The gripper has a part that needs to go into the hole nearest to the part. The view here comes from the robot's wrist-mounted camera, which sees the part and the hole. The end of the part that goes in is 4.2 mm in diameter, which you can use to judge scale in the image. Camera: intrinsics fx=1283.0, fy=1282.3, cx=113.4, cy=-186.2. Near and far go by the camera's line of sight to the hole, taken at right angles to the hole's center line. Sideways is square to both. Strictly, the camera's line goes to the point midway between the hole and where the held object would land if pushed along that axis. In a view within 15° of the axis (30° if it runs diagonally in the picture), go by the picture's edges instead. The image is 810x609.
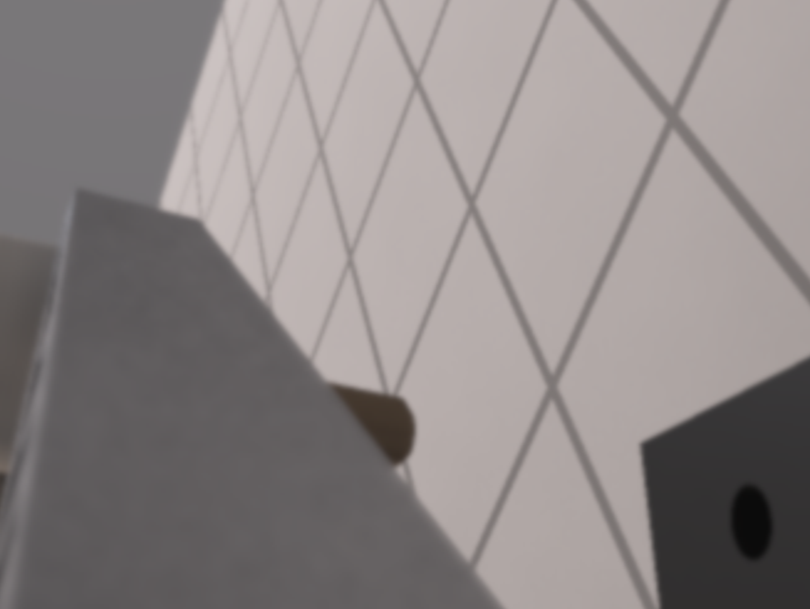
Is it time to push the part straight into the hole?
Yes. It's lined up and straight, so push it straight in.
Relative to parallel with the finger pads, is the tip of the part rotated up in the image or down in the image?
Up
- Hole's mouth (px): (751, 521)
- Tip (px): (407, 434)
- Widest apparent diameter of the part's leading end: 48 px
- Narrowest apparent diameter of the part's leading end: 15 px
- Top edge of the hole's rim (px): (751, 483)
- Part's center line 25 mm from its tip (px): (31, 354)
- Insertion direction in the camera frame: [0.97, 0.25, 0.06]
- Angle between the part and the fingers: 91°
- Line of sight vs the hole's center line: 57°
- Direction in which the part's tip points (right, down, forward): [0.97, 0.23, 0.05]
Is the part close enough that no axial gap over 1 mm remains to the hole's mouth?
No
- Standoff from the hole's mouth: 24.0 mm
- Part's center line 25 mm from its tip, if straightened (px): (33, 347)
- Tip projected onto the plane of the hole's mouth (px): (753, 514)
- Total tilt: 2°
